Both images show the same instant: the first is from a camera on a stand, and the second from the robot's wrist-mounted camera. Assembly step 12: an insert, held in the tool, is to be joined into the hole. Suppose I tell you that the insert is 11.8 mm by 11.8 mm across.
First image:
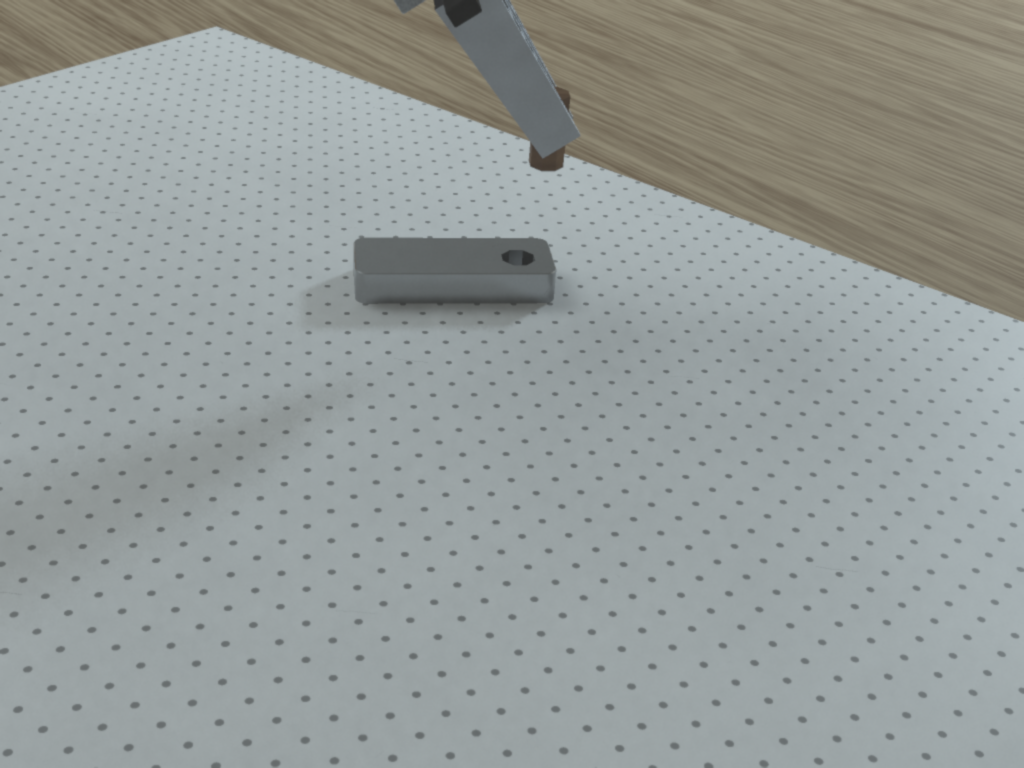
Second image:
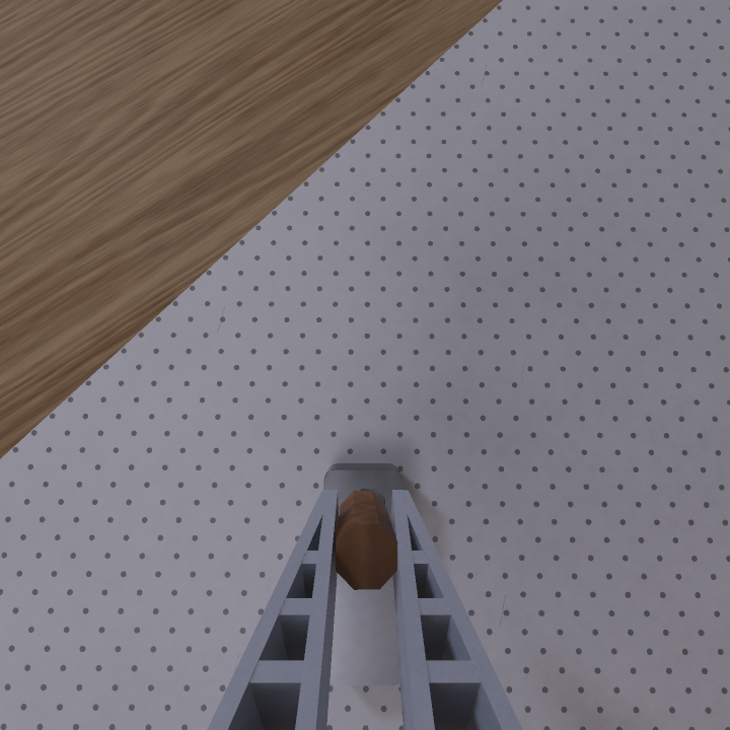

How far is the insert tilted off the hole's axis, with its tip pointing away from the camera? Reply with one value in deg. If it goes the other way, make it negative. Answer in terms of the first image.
2
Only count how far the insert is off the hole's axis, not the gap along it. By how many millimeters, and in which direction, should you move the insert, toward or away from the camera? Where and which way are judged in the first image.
3.2 mm toward the camera
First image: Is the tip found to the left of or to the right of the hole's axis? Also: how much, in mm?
Right, 7.3 mm
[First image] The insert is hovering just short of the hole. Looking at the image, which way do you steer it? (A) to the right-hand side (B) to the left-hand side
B
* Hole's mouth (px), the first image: [518, 257]
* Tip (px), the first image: [545, 164]
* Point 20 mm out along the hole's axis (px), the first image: [521, 208]
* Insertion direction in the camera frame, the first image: [-0.06, 0.84, 0.53]
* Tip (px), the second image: [362, 514]
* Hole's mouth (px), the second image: [368, 505]
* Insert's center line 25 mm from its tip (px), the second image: [366, 552]
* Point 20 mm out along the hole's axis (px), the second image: [369, 524]
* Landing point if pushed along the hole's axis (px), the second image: [363, 483]
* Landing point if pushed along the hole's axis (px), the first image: [538, 255]
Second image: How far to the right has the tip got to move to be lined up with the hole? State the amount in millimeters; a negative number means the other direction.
2.0
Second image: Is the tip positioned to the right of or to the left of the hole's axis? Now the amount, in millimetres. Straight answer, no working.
Left, 2.0 mm
